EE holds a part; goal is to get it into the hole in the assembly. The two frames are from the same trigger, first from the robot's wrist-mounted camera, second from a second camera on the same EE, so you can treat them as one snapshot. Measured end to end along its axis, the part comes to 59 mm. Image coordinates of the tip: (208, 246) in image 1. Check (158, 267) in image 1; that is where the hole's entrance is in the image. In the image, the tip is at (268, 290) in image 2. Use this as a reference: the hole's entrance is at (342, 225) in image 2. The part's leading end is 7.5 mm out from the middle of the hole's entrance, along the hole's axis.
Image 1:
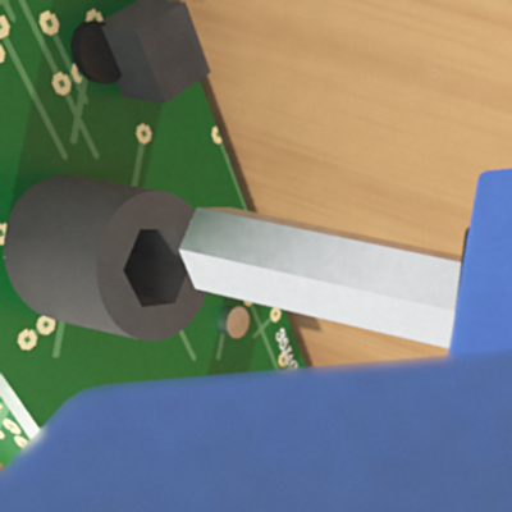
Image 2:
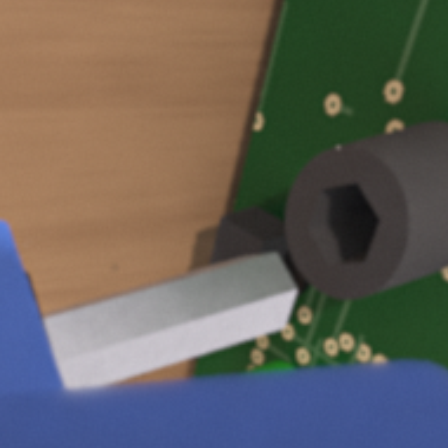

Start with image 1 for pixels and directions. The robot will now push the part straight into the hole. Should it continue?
No. Move the part 3 mm down in the image and 3 mm away from the camera. Then slide it straight in.
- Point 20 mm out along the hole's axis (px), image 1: (353, 306)
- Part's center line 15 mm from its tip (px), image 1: (366, 281)
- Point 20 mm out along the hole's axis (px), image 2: (155, 284)
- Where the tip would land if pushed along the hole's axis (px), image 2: (333, 268)
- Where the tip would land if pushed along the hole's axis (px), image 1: (135, 232)
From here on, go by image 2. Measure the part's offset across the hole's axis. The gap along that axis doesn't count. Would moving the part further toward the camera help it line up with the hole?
Yes
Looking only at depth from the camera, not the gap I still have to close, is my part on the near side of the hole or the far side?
It's on the far side.
